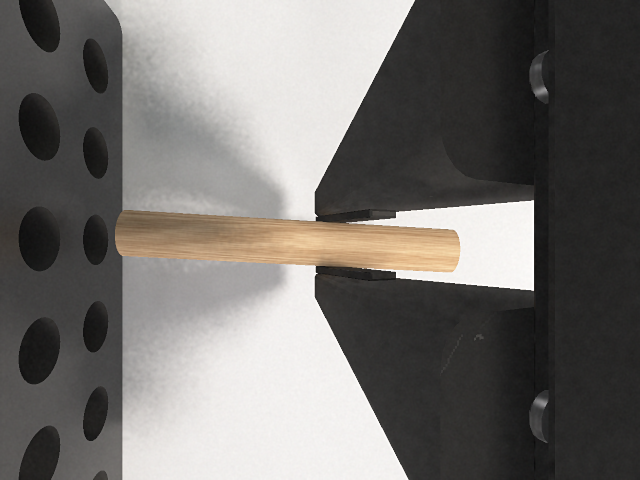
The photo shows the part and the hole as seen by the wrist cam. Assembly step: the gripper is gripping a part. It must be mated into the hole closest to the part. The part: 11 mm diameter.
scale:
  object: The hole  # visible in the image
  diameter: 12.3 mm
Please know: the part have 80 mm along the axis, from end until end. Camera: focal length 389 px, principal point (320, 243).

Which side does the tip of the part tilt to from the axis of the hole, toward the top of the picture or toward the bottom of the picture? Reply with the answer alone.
Up
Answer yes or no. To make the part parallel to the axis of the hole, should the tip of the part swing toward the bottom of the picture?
Yes
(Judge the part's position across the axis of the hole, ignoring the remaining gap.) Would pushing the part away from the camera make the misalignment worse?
No
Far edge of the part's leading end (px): (134, 233)
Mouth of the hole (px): (96, 239)
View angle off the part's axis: 68°
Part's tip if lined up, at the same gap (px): (129, 239)
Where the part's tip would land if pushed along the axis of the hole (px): (91, 232)
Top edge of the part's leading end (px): (126, 209)
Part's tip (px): (125, 232)
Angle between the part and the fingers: 68°
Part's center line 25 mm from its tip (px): (231, 238)
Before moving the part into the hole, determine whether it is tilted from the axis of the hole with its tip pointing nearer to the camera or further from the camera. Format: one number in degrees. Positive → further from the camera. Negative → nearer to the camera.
0
